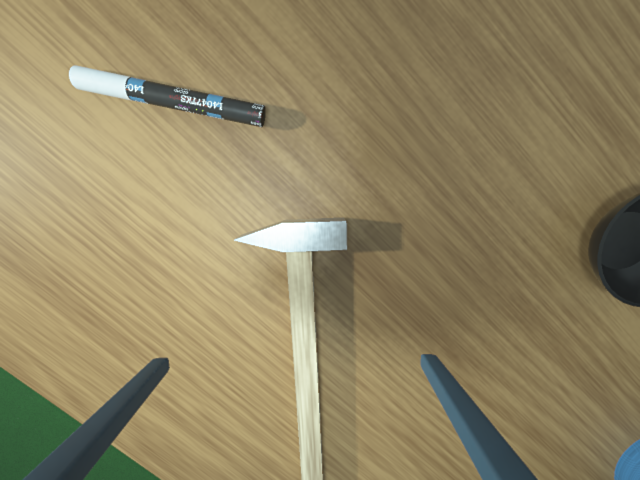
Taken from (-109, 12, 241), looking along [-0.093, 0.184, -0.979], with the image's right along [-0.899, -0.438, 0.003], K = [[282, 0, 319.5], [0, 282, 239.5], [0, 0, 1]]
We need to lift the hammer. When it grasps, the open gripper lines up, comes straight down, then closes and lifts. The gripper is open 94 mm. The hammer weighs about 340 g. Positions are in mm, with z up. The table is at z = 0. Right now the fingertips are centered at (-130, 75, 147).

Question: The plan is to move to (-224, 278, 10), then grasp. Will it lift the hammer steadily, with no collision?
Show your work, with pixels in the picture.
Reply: Open fingertips: (260, 474) and (353, 473)
Their height above the table: 10 mm
Way in: clear.
The fingers overlap it by 7 mm from their tips.
Width at the pads: 20 mm
Once gripped, the pads press on it head-on.
Weight: about 340 g
Center of mass: (302, 259), 225 mm horizontally from the middle of where it's gripped
That's more twist than the pads can resist.
Answer: No.

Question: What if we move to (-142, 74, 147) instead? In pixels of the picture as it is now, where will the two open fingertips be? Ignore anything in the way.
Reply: (200, 371) and (450, 368)

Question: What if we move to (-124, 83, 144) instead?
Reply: (151, 369) and (394, 366)

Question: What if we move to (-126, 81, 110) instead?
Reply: (195, 322) and (382, 320)

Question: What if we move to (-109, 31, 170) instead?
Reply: (105, 253) and (470, 248)
